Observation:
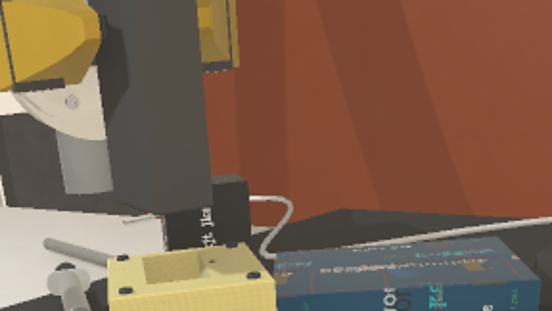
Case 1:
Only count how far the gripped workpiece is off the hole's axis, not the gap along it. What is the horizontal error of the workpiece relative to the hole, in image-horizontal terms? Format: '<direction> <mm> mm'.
left 2 mm
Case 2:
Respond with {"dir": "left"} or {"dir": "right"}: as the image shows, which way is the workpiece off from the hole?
{"dir": "left"}
